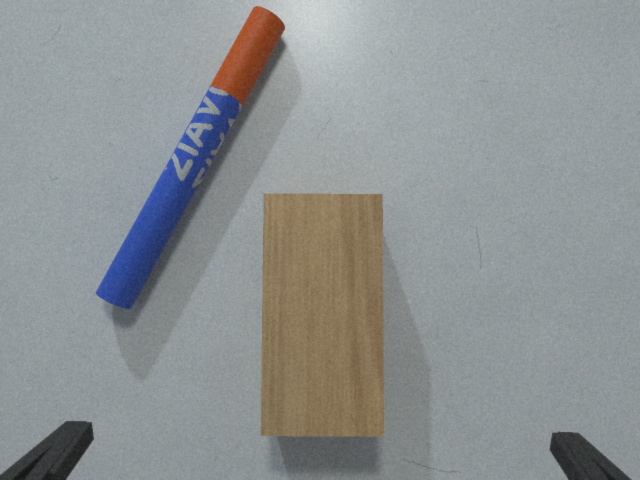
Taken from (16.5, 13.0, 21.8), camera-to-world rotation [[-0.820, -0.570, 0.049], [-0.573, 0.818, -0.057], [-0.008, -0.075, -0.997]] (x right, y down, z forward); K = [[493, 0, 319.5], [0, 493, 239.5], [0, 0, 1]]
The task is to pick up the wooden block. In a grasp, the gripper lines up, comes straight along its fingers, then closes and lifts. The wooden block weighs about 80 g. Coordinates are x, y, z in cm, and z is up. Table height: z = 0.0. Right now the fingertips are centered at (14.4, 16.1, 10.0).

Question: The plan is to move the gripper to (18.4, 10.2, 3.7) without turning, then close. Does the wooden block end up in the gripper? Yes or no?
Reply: No
